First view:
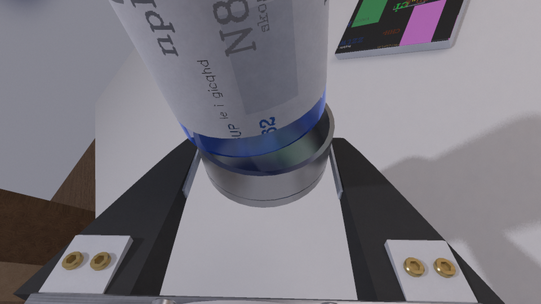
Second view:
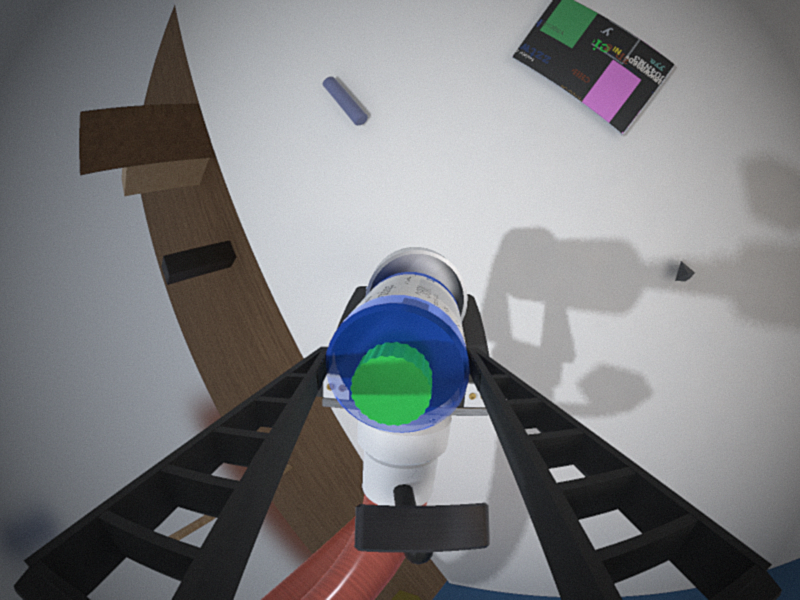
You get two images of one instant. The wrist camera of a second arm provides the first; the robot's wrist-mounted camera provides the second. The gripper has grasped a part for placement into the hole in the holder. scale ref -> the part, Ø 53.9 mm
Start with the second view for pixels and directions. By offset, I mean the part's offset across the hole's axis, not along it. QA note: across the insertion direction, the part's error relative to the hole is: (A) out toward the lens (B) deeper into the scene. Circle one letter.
B

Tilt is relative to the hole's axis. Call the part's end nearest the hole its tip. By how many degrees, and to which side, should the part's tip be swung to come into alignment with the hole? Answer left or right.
7 degrees, left

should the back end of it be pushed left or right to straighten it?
right

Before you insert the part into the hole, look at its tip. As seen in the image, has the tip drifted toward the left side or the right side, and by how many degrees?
The right side, 7 degrees

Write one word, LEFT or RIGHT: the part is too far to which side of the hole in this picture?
LEFT

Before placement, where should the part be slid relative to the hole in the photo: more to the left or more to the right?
It should be slid more to the right.

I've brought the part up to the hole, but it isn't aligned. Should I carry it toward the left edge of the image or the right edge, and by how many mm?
The right edge, 4.7 mm
